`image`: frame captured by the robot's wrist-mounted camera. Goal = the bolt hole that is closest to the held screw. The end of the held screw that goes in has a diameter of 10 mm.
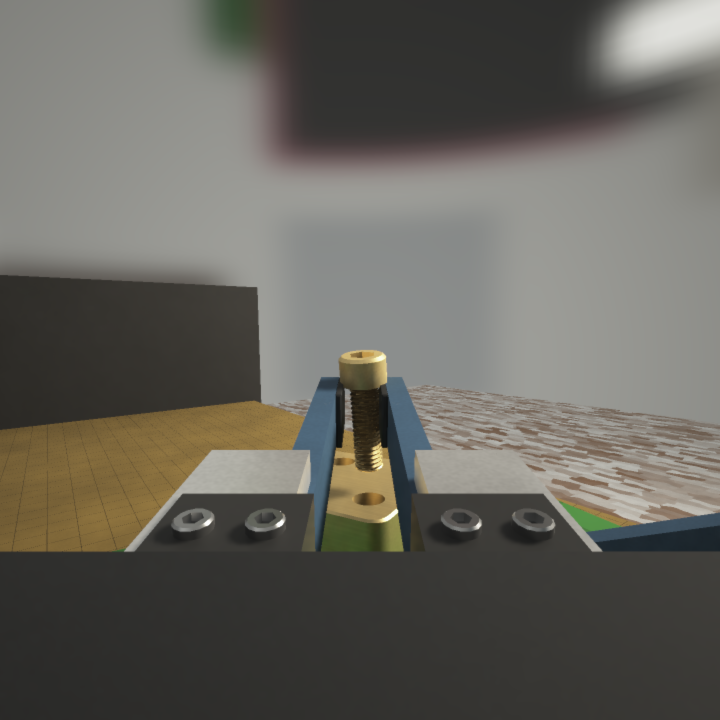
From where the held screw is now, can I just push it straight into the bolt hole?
Not yet. Tilt the held screw's top 3° right and 10° away from the camera, pivoting on its bottom. Move the held screw 9.1 mm toward the camera. Then push it straight in.
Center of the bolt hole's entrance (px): (368, 498)
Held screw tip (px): (369, 465)
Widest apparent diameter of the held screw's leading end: 27 px
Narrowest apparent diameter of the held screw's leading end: 13 px
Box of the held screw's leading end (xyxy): [355, 459, 382, 472]
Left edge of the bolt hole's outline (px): (352, 498)
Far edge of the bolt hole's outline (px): (368, 492)
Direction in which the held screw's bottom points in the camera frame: [0.06, 0.97, 0.25]
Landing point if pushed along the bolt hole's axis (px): (369, 488)
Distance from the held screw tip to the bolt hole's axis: 9.1 mm
